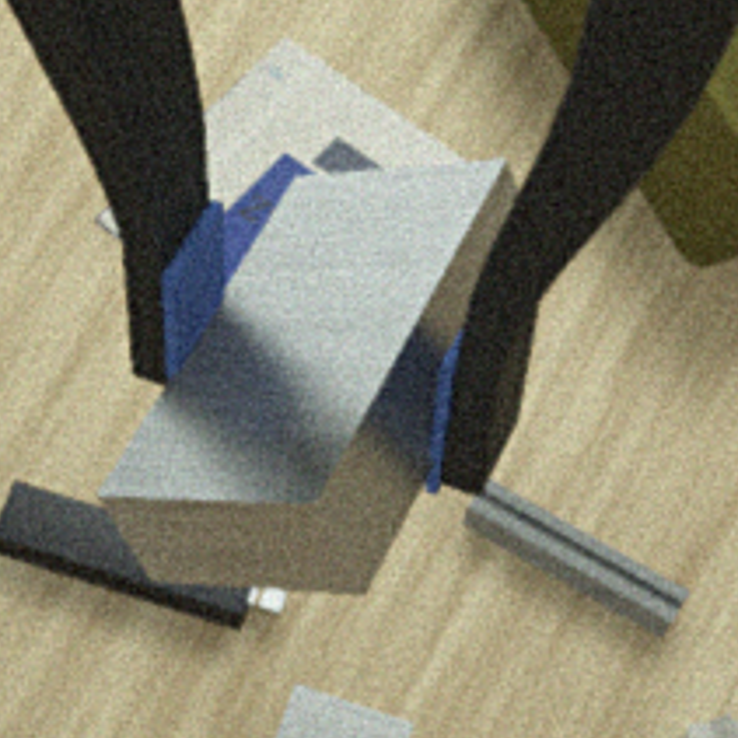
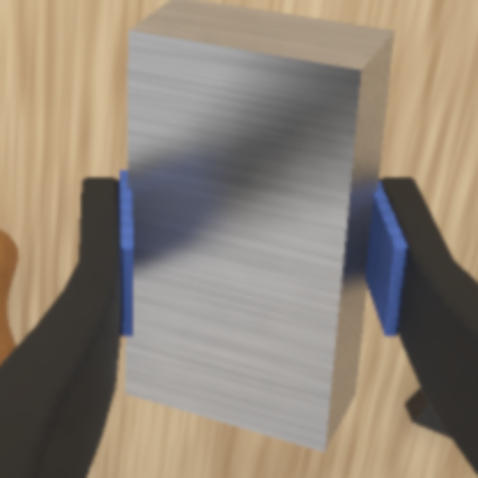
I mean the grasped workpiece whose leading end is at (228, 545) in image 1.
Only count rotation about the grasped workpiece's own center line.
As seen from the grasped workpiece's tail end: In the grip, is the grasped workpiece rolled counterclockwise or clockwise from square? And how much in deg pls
clockwise, 26.1 degrees

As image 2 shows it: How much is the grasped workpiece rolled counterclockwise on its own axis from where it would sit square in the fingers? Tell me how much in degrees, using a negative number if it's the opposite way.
-26.1

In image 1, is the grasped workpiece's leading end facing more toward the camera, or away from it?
toward

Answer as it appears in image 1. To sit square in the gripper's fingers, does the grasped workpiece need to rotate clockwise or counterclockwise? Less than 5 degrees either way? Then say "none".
clockwise
